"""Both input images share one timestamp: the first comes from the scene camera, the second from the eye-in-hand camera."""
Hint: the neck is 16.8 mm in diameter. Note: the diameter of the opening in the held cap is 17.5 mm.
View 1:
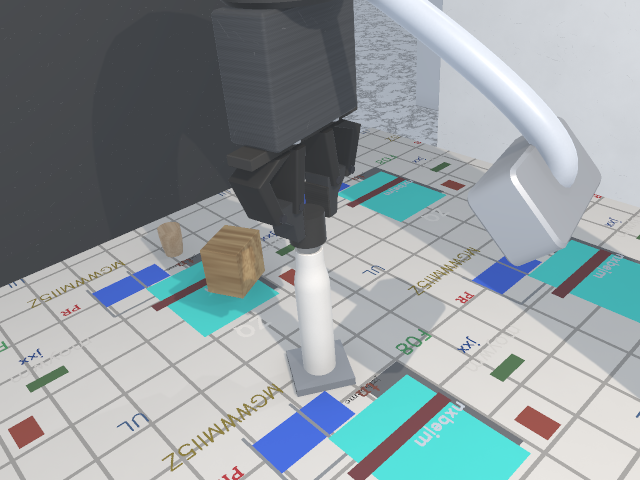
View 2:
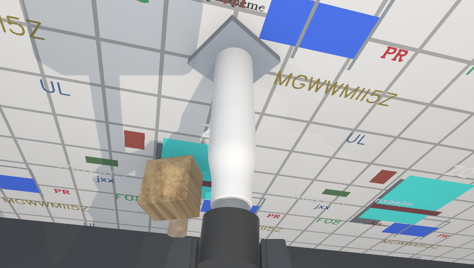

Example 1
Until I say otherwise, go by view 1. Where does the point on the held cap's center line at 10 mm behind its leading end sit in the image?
[306, 224]
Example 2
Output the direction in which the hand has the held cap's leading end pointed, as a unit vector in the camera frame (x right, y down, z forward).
[0.07, 0.88, 0.47]
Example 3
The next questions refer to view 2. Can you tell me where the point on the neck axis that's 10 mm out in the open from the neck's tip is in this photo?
[230, 230]
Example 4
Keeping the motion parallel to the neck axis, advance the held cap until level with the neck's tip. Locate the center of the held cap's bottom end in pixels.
[231, 206]
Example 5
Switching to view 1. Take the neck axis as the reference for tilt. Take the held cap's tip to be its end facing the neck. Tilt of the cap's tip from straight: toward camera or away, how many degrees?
Toward, 3°
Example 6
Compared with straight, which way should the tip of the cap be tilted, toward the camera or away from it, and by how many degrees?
Away from the camera, 3°
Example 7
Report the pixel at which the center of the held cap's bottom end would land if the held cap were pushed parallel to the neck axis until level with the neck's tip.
[308, 247]
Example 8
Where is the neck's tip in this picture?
[308, 247]
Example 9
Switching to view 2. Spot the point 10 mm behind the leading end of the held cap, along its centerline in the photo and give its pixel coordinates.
[229, 245]
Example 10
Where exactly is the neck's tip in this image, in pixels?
[231, 206]
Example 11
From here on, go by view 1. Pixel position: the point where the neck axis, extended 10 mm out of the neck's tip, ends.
[307, 233]
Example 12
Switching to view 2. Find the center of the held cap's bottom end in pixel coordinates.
[231, 218]
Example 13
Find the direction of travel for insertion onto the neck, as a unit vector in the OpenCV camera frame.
[0.01, -0.76, 0.65]
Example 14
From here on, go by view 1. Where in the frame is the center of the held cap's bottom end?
[308, 239]
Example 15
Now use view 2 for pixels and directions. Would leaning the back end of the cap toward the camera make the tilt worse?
No
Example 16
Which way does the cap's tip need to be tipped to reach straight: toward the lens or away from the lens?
Away from the lens, by 2°.
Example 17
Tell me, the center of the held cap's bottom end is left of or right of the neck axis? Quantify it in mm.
0.0 mm
